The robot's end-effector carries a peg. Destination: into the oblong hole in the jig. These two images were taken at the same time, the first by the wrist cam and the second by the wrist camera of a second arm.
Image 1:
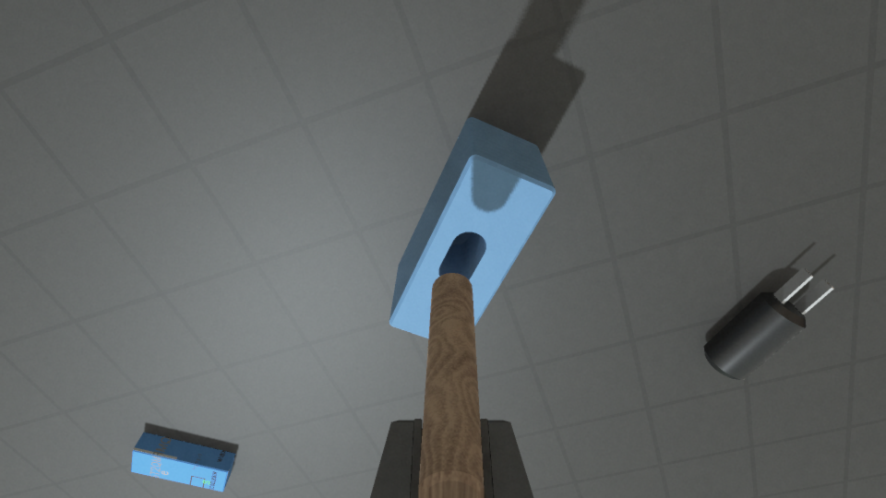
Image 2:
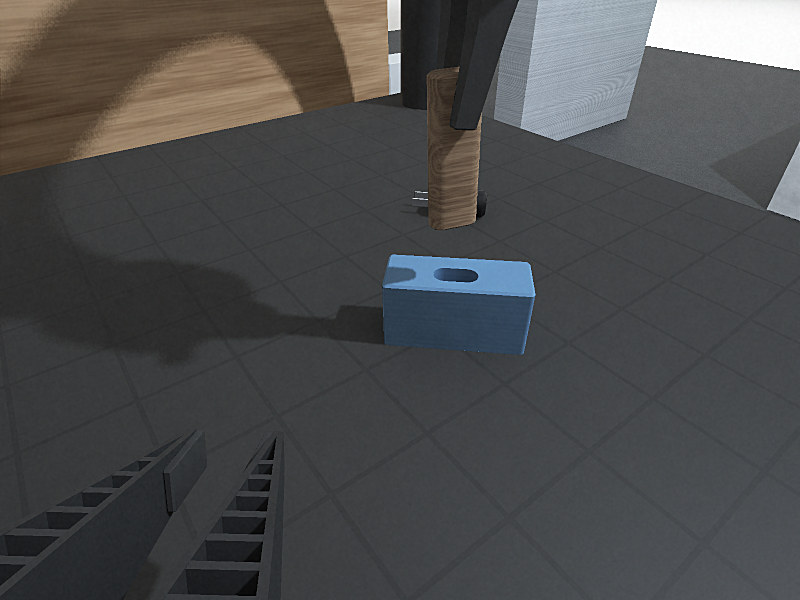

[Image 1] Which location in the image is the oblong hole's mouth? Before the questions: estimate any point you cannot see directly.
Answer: (462, 259)

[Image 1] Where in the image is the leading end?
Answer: (452, 304)

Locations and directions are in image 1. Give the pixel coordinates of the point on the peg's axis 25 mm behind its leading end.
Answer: (451, 359)

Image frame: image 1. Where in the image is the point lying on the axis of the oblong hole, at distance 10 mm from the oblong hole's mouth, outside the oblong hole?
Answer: (462, 274)

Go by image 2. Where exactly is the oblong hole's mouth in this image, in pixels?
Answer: (455, 275)

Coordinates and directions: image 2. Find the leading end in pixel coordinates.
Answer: (452, 223)

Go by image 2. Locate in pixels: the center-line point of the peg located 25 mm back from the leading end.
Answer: (453, 174)

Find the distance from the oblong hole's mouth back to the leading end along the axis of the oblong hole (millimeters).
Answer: 34.0

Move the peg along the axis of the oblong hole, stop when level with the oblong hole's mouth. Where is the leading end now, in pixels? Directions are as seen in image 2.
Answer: (448, 280)

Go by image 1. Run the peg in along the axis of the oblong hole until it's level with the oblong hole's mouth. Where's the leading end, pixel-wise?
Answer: (451, 246)

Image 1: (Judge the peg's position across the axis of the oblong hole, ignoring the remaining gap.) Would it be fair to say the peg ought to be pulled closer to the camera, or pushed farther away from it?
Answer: pushed

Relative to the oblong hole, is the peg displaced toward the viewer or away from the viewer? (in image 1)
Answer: Toward the viewer

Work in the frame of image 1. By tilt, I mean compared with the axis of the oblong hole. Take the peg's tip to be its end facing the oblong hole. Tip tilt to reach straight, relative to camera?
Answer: 2° toward the camera.

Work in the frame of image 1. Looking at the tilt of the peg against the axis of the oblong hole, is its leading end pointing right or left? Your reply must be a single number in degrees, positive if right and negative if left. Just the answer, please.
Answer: 0

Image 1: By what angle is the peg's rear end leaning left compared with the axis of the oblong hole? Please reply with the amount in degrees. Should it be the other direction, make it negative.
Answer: 0

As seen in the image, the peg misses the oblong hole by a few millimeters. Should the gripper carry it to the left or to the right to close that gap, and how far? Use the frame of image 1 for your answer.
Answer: To the right, 3.6 mm

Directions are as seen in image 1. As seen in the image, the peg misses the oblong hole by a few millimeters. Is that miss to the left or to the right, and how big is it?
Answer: To the left, 3.6 mm

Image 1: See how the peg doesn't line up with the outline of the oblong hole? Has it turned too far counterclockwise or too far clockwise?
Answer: counterclockwise
